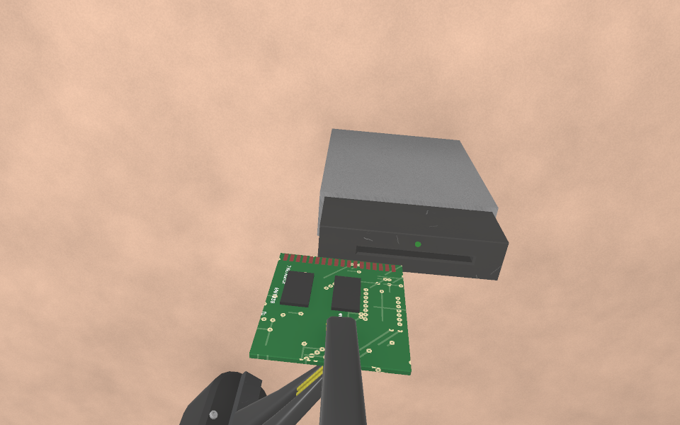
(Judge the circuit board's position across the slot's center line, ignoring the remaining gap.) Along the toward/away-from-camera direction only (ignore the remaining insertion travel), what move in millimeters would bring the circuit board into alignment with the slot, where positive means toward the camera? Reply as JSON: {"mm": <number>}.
{"mm": -7}

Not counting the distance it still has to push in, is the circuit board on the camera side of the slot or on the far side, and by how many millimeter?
On the camera side, 7 mm.

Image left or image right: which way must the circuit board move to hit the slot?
Image right
